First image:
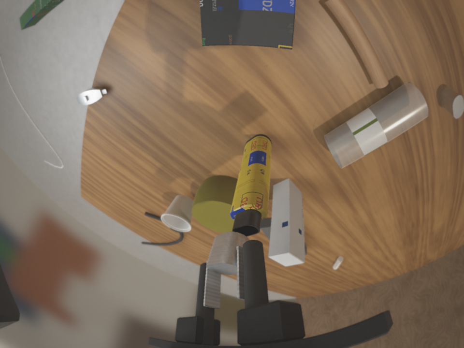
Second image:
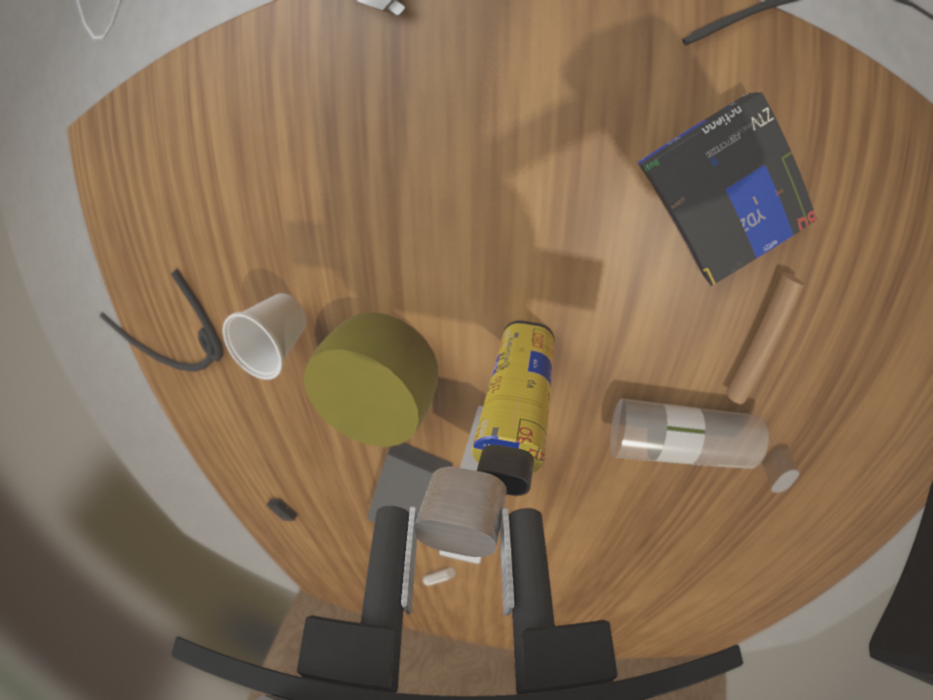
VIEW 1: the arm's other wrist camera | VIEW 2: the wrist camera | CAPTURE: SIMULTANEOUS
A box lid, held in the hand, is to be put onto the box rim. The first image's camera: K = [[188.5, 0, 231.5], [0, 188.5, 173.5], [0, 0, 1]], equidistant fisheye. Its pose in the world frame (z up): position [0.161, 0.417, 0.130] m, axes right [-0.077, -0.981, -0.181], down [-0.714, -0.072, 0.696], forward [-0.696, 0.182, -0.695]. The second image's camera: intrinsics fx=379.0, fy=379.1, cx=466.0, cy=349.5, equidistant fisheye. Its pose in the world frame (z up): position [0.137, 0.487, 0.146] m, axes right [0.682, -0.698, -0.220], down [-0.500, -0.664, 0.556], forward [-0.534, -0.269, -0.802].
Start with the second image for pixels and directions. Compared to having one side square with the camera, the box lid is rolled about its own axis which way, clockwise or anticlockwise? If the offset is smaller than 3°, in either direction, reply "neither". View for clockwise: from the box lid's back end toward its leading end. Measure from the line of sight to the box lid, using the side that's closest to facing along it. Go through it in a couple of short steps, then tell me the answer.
Across its leading end, its midline runs from [432, 478] to [506, 493]
Square to the camera, that would run from [432, 476] to [505, 495]
So it's rolled about 7° anticlockwise
=> Anticlockwise

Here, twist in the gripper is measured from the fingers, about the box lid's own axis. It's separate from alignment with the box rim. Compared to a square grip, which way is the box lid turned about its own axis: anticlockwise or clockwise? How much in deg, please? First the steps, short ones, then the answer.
Across its leading end, its midline runs from [432, 478] to [506, 493]
Square in the fingers, that would run from [432, 479] to [506, 492]
So it's rolled about 1° clockwise
=> Clockwise, 1°

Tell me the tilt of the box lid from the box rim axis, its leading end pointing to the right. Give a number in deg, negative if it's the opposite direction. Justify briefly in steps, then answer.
Leading end at [469, 486]
10 mm back along its center line: [461, 514]
If it were straight, that would be at [461, 515]
The difference has a component of 0.1 px to the right
At about 3.7 px/mm, that's 0.1 / 3.7 = 0.0 mm
Its back end leans asin(0.0 / 10) = 0° that way
=> 0

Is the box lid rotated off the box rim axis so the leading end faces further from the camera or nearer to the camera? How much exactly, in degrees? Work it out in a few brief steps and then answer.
If it were straight, the box lid would be seen about 56° from end-on
It's seen about 53° from end-on
Its back end leans 56 - 53 = 3° nearer to the camera, so its leading end points further from the camera
=> Further, 3°

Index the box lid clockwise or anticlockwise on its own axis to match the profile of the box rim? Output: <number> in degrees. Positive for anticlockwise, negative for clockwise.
-1
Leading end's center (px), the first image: [232, 239]
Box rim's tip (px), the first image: [245, 231]
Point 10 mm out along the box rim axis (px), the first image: [243, 247]
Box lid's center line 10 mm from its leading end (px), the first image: [228, 255]
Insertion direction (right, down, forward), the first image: [0.18, -0.70, 0.69]
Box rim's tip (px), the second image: [502, 484]
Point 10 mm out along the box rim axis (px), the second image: [496, 512]
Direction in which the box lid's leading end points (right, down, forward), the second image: [0.21, -0.51, 0.83]
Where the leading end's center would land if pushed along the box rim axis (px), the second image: [471, 476]
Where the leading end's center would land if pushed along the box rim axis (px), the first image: [233, 234]

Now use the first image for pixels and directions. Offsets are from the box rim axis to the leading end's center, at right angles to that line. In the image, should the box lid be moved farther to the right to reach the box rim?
Yes

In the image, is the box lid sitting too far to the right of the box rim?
No
